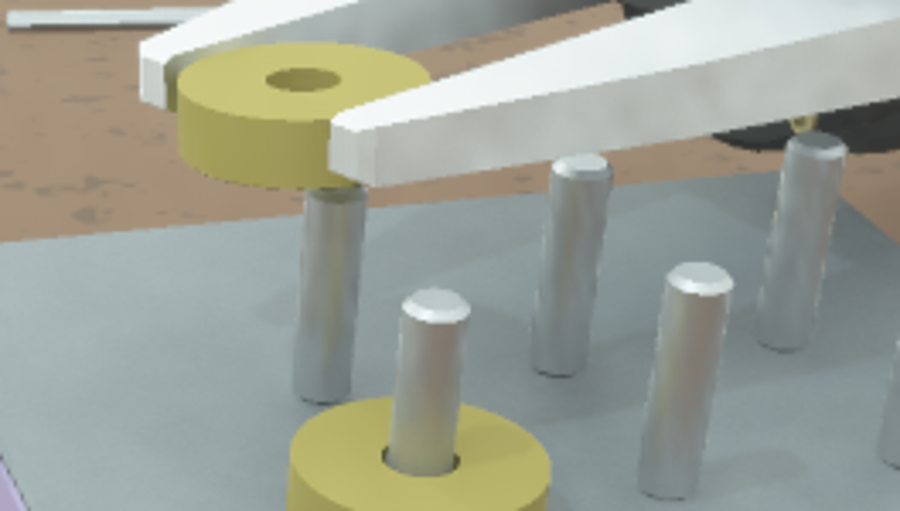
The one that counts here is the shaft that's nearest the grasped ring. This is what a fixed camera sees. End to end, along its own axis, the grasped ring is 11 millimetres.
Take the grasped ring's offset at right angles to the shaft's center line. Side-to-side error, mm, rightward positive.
-6 mm
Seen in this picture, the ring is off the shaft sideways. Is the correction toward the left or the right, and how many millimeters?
Toward the right, 6 mm
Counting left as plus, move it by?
-6 mm
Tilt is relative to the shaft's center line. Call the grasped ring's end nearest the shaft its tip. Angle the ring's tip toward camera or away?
away
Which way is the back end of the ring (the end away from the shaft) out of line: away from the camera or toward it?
Away from the camera
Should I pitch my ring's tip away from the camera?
Yes.
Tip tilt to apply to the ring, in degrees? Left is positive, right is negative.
+4°
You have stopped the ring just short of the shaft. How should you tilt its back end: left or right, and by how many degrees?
Right, 4°
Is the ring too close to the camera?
No.
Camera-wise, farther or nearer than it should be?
Farther
